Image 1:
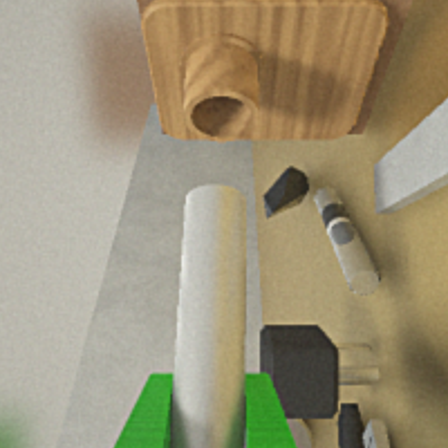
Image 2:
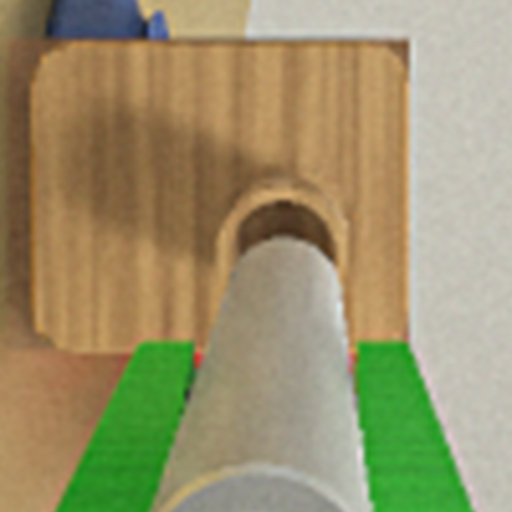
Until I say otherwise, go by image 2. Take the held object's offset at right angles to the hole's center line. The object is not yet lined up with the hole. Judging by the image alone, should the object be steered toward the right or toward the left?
Toward the left
